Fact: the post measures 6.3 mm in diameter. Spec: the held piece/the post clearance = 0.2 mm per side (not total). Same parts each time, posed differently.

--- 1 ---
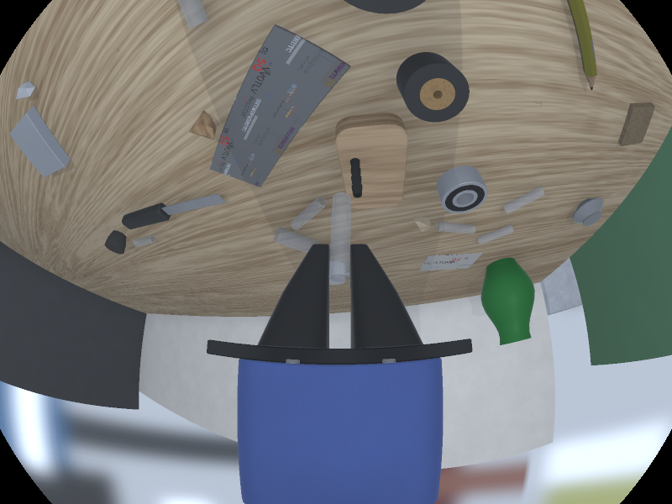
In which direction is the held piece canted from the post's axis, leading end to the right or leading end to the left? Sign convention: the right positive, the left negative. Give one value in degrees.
2

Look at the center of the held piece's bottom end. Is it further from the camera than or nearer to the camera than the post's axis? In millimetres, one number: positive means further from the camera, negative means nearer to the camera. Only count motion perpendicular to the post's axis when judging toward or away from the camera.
0.3

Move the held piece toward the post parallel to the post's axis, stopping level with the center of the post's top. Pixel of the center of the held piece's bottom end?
(341, 196)

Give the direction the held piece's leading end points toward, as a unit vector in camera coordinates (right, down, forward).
[0.04, -0.89, 0.45]

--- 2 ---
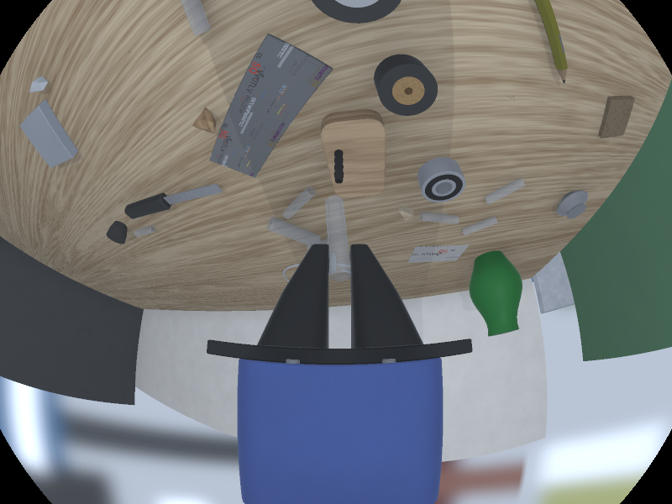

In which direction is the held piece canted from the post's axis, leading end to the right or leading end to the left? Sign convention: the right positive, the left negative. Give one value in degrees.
-4

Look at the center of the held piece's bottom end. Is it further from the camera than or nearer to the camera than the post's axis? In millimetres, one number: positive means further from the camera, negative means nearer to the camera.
-4.2

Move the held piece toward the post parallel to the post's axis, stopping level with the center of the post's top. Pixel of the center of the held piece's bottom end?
(334, 176)

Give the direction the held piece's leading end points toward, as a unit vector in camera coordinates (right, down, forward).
[-0.07, -0.85, 0.52]

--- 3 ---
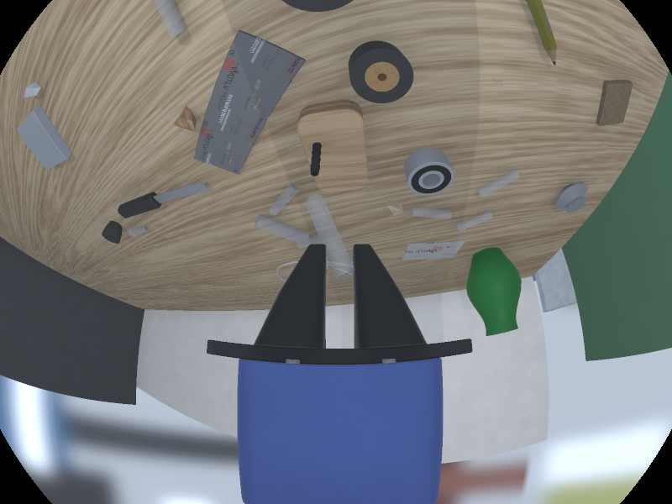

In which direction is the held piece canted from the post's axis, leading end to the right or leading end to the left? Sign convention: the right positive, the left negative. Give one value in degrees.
-21

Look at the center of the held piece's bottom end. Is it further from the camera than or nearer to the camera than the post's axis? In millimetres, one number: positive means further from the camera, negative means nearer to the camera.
-1.5

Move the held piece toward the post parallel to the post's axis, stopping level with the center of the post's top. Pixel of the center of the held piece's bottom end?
(316, 171)

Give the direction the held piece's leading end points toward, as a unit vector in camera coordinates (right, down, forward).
[-0.36, -0.84, 0.40]

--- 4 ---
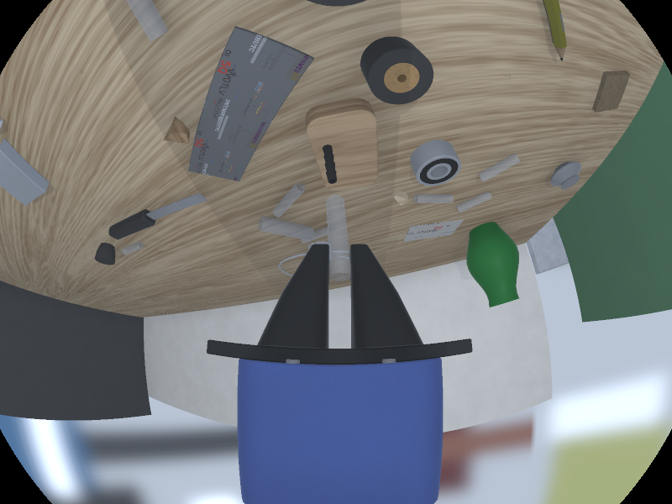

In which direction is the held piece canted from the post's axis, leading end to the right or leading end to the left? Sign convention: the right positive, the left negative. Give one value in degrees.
3

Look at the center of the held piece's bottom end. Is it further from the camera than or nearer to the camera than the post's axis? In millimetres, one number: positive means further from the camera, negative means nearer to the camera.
2.2

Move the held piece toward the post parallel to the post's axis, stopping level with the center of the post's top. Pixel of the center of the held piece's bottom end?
(332, 183)

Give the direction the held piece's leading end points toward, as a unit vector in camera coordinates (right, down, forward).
[-0.06, -0.85, 0.52]

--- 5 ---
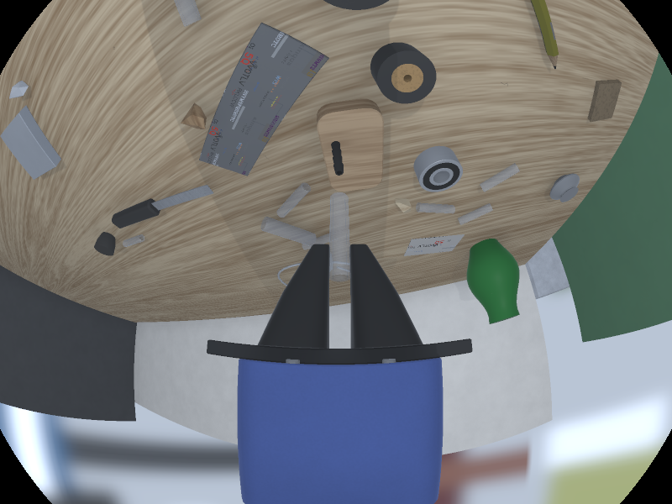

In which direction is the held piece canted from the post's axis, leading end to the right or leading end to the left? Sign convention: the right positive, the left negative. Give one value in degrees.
5

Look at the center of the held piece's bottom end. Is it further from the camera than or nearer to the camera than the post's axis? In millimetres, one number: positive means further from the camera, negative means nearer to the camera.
0.1

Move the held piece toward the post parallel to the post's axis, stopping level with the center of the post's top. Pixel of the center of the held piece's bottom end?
(336, 173)

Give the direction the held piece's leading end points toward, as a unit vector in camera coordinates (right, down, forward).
[0.00, -0.90, 0.44]

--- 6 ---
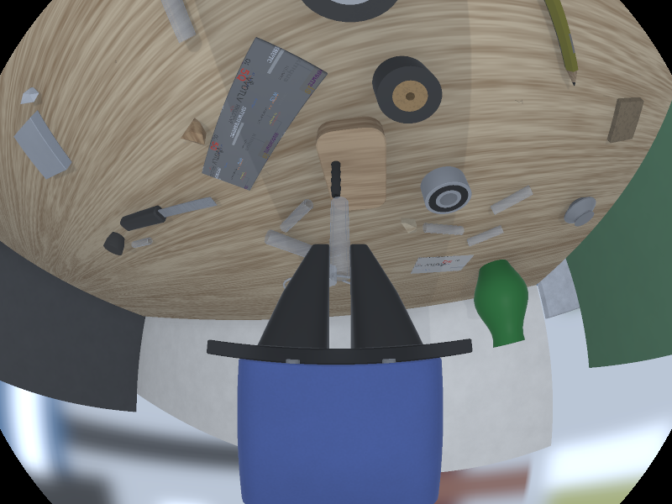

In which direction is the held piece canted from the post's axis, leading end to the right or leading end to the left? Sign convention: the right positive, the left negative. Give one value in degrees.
0

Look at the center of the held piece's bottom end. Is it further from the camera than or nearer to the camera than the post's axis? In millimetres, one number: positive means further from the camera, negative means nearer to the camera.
-0.3

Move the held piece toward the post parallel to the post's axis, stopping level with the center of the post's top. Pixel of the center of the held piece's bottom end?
(339, 195)

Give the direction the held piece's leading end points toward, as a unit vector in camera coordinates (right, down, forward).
[0.01, -0.83, 0.55]
